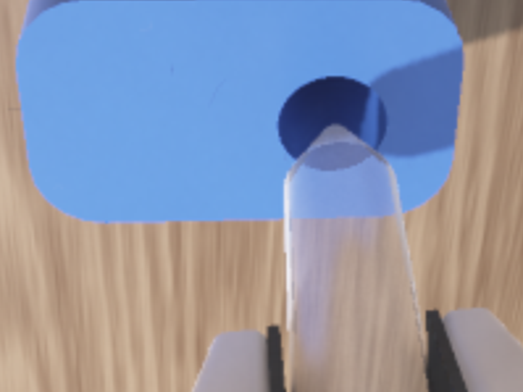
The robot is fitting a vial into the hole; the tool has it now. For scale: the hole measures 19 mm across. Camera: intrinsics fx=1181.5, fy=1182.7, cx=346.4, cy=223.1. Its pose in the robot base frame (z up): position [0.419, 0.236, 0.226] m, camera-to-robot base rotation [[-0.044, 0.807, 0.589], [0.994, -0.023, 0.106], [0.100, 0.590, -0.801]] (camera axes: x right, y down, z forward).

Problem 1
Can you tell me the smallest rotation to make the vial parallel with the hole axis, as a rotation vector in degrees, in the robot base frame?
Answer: [-2, 0, 0]
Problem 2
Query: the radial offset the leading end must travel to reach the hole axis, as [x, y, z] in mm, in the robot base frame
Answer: [-2.2, -0.5, 0.0]
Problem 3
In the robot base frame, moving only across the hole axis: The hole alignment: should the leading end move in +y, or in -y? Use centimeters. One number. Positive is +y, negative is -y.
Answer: -0.05
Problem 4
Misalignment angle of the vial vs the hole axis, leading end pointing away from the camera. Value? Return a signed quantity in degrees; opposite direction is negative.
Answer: 1
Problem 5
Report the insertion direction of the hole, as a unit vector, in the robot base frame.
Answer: [0.00, 0.00, -1.00]
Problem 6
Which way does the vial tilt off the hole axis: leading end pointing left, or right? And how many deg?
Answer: right, 2°
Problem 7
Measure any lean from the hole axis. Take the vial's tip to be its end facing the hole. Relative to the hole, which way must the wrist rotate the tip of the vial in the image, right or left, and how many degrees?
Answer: Left, 2 degrees
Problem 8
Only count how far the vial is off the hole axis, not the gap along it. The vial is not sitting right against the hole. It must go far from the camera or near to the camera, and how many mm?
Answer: Near to the camera, by 2.3 mm.
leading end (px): [335, 136]
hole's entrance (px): [332, 124]
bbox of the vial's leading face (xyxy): [322, 125, 348, 147]
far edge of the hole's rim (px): [340, 169]
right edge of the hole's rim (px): [386, 115]
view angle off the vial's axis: 32°
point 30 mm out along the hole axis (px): [350, 228]
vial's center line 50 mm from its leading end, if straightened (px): [368, 328]
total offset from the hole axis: 0.23 cm
